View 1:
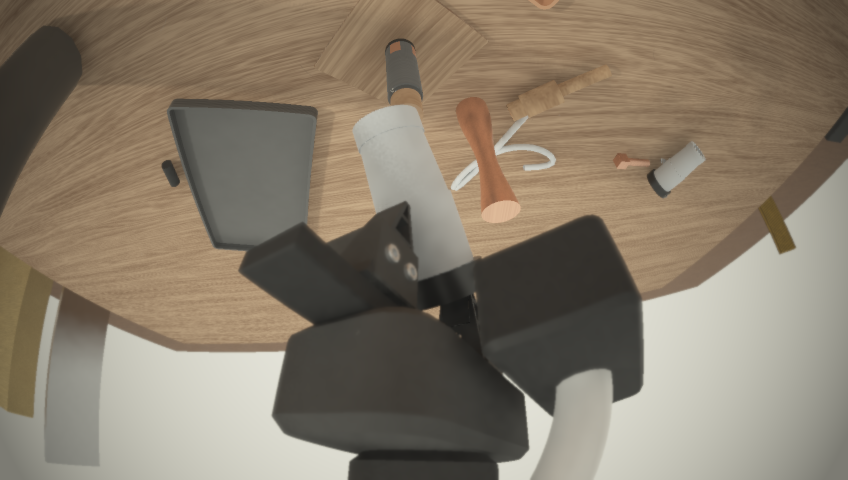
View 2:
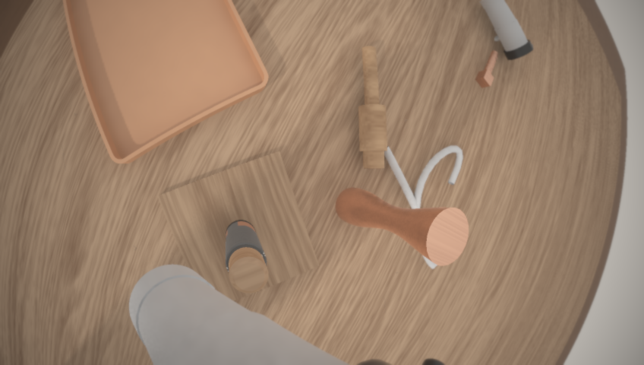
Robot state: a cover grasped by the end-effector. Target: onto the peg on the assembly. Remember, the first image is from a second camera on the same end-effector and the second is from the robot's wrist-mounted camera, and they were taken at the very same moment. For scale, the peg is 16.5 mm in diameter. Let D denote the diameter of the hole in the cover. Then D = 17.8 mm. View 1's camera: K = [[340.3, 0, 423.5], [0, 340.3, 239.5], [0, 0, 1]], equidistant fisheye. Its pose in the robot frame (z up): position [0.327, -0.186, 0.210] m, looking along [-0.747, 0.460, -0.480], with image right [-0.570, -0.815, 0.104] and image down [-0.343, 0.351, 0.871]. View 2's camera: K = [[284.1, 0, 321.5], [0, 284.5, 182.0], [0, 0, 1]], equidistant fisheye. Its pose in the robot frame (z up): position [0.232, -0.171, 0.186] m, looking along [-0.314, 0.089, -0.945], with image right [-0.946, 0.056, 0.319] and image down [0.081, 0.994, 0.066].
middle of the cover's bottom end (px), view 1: (384, 121)
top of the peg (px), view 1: (407, 118)
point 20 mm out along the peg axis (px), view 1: (411, 145)
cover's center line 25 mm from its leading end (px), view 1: (404, 179)
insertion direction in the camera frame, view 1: [-0.10, -0.87, 0.48]
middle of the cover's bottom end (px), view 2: (170, 305)
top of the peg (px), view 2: (249, 277)
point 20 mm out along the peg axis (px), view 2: (254, 299)
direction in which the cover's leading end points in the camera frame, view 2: [-0.74, -0.08, 0.66]
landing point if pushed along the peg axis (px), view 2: (183, 270)
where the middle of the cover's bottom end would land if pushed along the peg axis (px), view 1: (383, 80)
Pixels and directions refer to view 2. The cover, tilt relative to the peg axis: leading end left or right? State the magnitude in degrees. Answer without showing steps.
left, 29°
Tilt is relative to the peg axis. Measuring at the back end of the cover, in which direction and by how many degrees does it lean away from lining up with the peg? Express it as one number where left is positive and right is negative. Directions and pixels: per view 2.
-29°
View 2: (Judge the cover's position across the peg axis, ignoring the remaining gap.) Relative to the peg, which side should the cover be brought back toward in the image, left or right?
Right
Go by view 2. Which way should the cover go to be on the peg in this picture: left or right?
right
